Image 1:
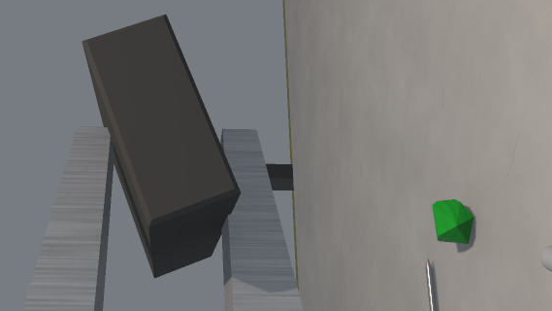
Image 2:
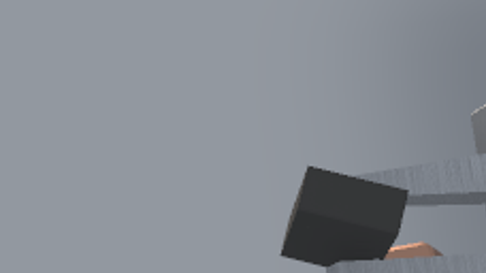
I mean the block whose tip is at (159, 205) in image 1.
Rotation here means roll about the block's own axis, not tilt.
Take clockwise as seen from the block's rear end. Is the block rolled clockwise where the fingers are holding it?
No
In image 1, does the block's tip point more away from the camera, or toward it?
Away
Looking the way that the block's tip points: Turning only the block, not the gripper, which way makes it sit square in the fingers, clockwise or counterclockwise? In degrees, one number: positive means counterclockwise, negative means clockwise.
-21
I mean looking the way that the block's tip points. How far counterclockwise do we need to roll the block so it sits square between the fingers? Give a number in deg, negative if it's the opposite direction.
-21
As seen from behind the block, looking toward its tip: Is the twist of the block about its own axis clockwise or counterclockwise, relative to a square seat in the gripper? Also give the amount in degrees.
21° counterclockwise
